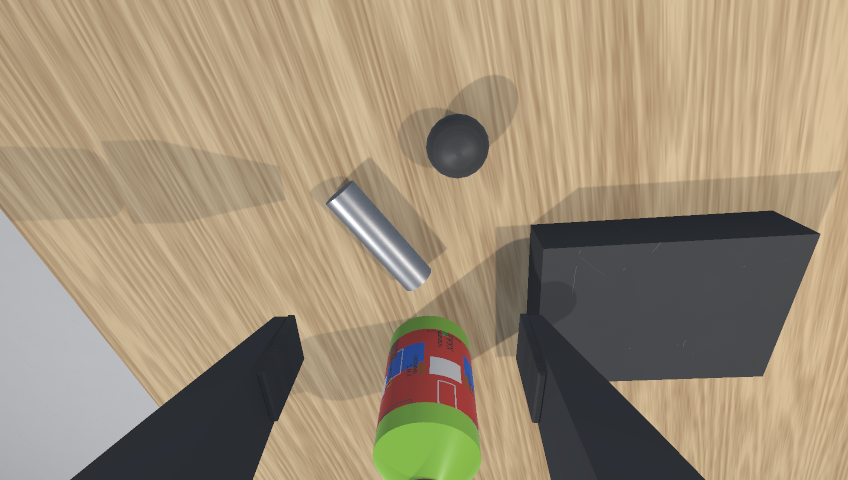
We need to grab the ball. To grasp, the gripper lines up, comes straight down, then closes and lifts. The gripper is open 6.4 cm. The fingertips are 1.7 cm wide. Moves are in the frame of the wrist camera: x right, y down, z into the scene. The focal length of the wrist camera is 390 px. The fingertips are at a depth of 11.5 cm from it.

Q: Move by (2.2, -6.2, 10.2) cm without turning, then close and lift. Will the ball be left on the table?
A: Yes
